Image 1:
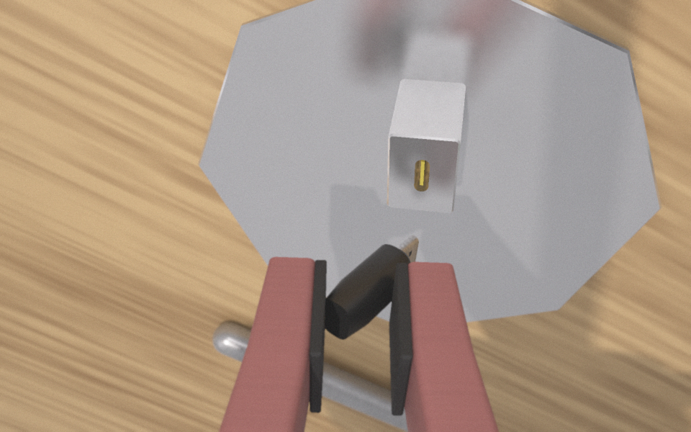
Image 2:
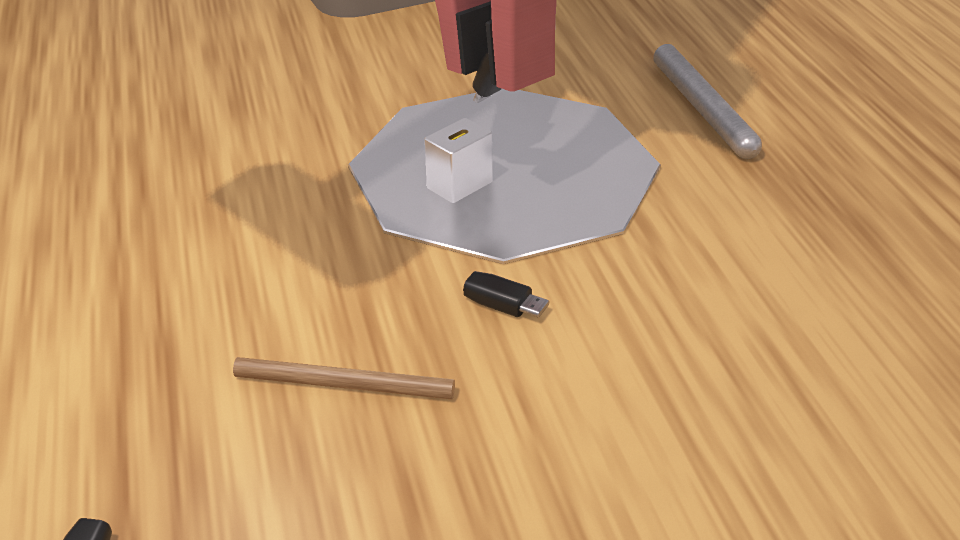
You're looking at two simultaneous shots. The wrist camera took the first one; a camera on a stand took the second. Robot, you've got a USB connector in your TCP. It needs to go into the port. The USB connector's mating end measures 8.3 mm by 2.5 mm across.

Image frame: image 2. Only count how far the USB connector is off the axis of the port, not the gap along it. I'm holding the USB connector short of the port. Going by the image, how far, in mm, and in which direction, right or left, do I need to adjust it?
9.1 mm, left

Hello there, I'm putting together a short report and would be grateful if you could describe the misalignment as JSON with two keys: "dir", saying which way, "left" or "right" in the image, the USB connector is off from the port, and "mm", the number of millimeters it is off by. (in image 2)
{"dir": "right", "mm": 9.1}

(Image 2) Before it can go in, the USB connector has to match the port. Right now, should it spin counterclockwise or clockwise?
counterclockwise

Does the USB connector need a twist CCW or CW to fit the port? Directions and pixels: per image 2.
It needs a 3.5° twist CCW.

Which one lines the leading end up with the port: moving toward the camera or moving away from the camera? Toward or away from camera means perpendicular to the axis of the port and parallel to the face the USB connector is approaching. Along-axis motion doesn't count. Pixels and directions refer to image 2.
toward

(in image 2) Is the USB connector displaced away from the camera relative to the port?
Yes

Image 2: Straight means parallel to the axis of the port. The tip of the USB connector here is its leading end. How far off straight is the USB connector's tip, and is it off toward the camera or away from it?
25.3°, away from the camera

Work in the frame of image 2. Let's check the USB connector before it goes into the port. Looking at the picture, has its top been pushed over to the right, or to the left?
Right

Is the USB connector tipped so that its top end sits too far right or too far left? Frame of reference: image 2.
right
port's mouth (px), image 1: [421, 176]
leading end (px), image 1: [412, 249]
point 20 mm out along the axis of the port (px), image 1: [412, 240]
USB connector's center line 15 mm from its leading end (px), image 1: [372, 285]
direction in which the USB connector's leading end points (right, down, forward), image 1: [0.61, -0.46, 0.65]
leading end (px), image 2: [482, 97]
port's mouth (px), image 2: [458, 134]
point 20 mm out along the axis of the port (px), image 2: [457, 86]
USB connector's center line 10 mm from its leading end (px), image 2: [489, 81]
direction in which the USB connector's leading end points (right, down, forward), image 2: [-0.23, 0.44, 0.87]
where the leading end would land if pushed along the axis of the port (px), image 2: [482, 122]
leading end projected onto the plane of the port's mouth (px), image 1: [417, 216]
